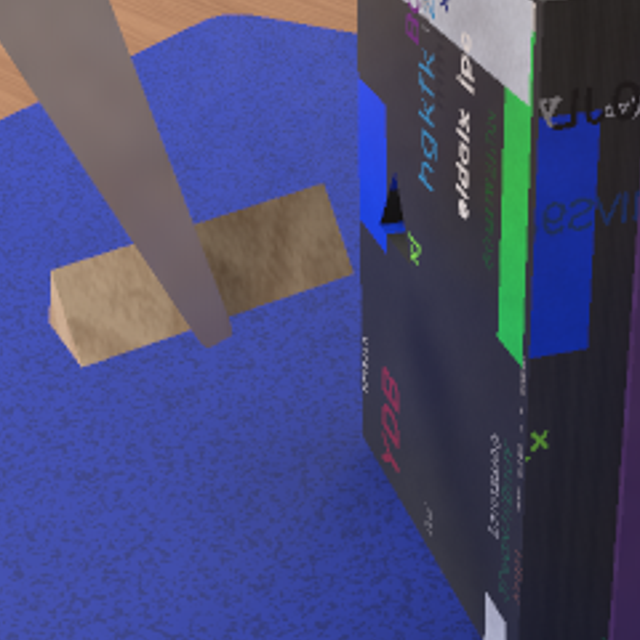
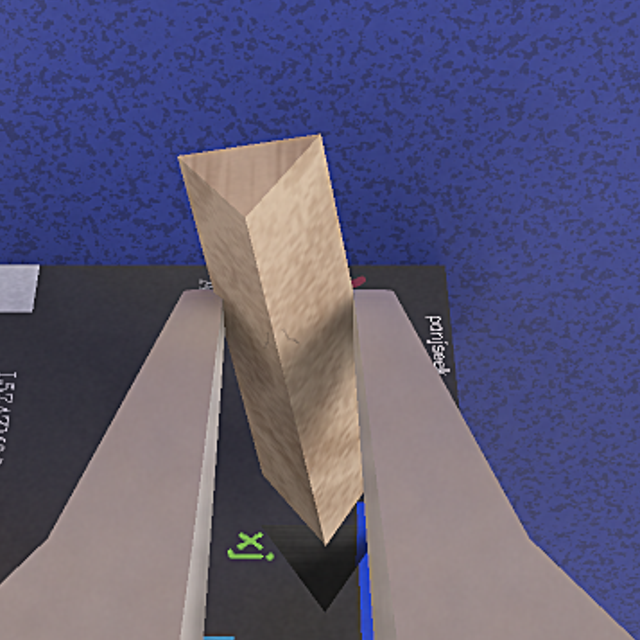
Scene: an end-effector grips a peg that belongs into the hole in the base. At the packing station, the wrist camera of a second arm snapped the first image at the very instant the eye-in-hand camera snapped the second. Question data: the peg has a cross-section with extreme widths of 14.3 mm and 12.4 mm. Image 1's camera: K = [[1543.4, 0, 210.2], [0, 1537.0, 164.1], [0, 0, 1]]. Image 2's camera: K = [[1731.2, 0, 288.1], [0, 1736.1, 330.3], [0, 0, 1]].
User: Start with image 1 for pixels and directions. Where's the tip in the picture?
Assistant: (329, 231)
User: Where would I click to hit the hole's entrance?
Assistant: (395, 220)
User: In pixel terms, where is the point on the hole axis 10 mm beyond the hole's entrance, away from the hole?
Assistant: (332, 230)
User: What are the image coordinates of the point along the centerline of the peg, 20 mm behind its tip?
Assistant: (209, 270)
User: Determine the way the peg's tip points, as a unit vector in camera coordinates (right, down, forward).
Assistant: [0.91, -0.28, 0.32]
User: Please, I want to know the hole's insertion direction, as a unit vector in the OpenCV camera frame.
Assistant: [0.97, -0.14, 0.19]
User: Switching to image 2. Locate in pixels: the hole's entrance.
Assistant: (323, 553)
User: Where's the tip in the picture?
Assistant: (325, 491)
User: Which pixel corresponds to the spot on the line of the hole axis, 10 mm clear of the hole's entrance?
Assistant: (325, 495)
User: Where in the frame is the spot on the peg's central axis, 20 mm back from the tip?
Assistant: (292, 355)
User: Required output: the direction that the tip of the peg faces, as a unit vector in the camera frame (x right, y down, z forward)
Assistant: [0.18, 0.77, 0.61]
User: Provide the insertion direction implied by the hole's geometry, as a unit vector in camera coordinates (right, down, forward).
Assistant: [0.00, 0.73, 0.68]
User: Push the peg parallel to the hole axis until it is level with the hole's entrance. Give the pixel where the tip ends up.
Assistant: (323, 552)
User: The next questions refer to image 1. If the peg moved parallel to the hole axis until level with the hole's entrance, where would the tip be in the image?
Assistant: (395, 221)
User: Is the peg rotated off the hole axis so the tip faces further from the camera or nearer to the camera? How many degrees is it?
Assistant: 7° further
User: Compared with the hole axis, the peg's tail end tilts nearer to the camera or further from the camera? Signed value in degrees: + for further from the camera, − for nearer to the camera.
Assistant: -7
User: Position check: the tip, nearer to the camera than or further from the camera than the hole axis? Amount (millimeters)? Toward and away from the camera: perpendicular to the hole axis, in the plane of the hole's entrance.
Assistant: 0.0 mm
